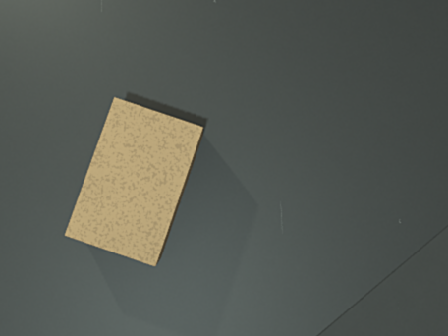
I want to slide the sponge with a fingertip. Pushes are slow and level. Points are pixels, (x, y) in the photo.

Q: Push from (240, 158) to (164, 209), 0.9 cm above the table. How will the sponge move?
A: It slides, and turns clockwise by about 15° (seen from above).
